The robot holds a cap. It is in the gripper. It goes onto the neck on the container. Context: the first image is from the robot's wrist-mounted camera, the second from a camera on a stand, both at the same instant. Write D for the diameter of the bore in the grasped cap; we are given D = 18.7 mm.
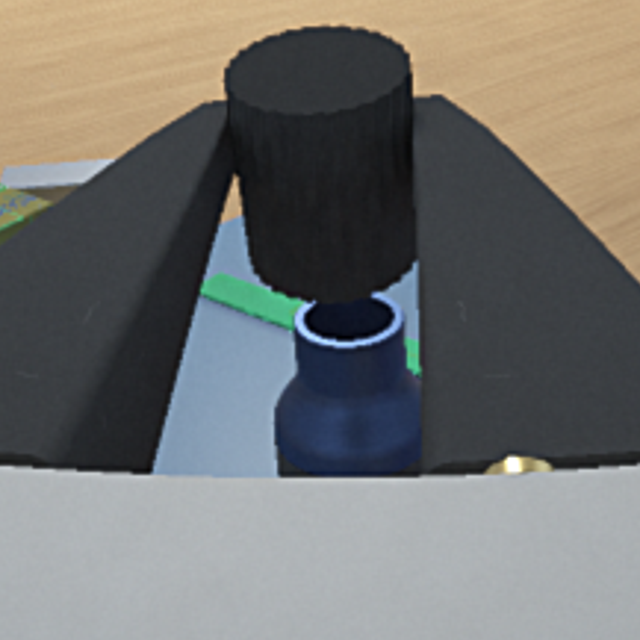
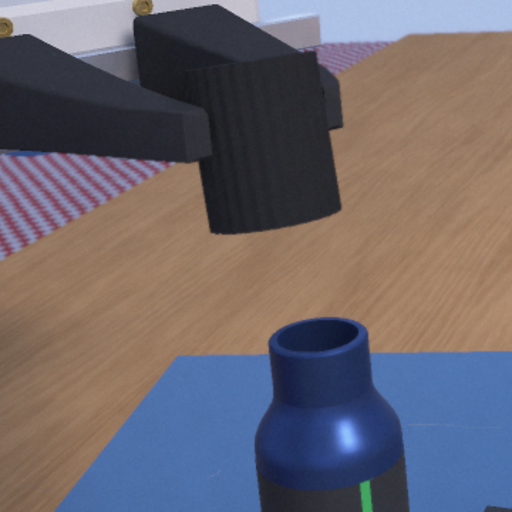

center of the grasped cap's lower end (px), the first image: (334, 249)
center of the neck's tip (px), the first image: (348, 317)
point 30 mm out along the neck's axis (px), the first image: (339, 140)
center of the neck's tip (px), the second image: (317, 335)
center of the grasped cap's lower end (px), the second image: (276, 219)
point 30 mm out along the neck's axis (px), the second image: (300, 169)
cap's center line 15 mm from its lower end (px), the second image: (262, 137)
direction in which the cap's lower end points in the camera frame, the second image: [0.16, 0.99, 0.06]
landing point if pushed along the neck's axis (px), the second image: (286, 316)
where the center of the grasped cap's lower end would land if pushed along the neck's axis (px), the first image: (340, 359)

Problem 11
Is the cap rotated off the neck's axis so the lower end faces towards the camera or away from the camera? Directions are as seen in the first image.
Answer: away

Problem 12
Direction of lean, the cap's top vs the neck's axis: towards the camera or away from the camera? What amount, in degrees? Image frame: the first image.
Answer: 9 degrees towards

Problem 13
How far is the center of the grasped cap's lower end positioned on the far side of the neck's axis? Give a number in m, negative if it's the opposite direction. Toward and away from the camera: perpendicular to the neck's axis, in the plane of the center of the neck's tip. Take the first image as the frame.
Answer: -0.0119

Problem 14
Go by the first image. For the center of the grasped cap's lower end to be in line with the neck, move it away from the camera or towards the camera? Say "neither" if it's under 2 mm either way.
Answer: away

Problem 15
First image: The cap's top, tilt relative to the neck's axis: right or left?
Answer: left

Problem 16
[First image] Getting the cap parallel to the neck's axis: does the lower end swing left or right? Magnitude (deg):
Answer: 2 degrees left

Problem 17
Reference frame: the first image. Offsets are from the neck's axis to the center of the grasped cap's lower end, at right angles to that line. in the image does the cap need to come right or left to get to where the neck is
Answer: right
